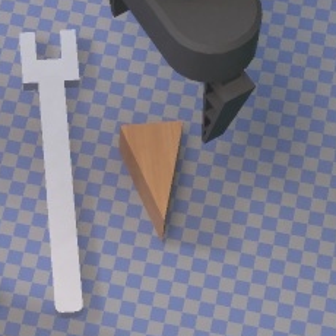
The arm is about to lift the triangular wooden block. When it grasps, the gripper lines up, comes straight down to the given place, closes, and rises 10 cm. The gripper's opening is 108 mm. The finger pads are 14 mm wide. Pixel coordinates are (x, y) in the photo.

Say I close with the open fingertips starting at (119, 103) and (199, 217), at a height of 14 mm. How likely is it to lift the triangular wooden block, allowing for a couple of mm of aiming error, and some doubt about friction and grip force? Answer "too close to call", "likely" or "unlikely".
too close to call
